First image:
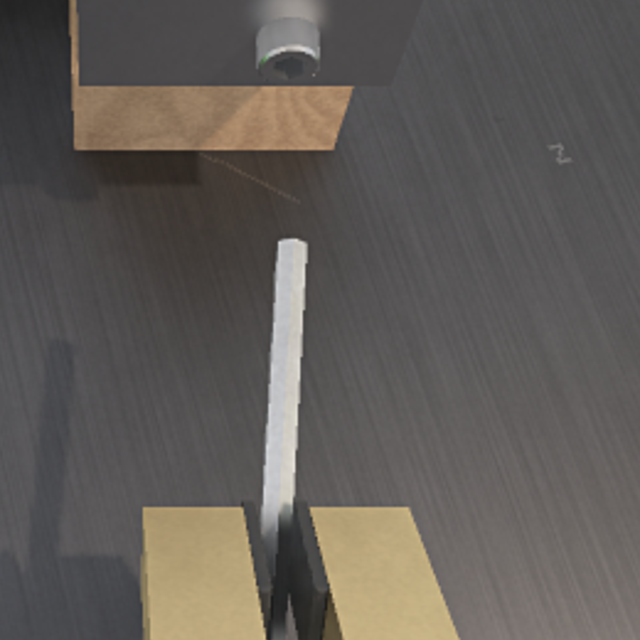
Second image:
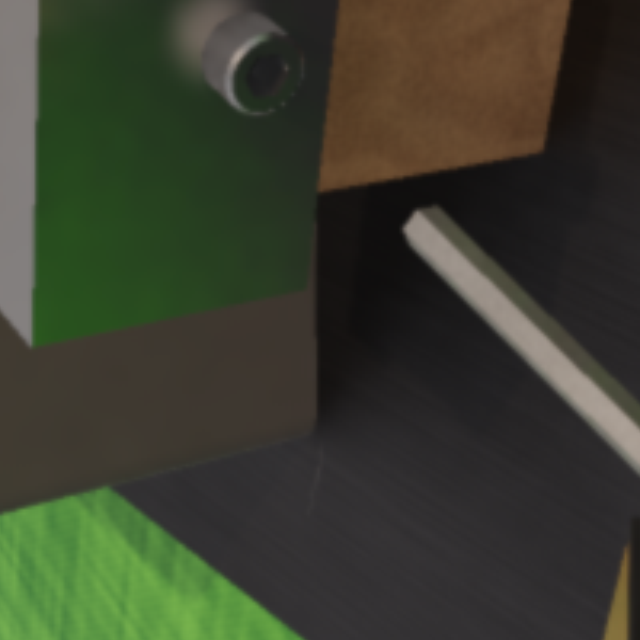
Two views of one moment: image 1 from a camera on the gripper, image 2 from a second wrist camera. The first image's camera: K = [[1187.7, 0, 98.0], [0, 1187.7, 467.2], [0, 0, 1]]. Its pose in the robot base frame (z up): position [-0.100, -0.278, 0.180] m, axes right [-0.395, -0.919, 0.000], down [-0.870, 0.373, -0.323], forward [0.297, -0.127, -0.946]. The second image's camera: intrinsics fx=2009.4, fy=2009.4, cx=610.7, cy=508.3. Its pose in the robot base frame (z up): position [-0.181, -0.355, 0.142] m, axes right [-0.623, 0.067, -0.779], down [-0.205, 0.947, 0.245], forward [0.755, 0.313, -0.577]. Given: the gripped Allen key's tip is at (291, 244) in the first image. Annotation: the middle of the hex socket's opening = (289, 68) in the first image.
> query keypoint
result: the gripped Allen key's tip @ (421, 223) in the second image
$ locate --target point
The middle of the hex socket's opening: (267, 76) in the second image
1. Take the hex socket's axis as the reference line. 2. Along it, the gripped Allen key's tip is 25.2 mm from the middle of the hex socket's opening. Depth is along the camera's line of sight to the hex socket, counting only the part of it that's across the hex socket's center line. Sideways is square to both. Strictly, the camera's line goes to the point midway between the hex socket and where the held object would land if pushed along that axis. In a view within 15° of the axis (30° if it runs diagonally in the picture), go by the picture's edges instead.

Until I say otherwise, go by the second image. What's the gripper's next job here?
Swing the gripped Allen key's rear end 3° toward the top of the picture and 6° nearer to the camera, pivoting on its tip. Move the gripped Allen key 0.7 mm toward the top of the picture and 0.7 mm nearer to the camera. Then guide it straight in.
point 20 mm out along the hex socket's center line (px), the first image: (297, 206)
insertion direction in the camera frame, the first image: [0.00, -0.95, 0.32]
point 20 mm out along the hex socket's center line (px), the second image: (388, 182)
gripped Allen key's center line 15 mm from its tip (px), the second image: (530, 331)
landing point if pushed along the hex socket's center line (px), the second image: (266, 86)
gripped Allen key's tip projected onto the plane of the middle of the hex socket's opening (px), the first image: (281, 68)
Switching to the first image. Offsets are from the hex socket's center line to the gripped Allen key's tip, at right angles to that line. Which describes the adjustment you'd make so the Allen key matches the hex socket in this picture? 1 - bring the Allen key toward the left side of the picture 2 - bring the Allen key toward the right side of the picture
2
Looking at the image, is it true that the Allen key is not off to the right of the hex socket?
Yes
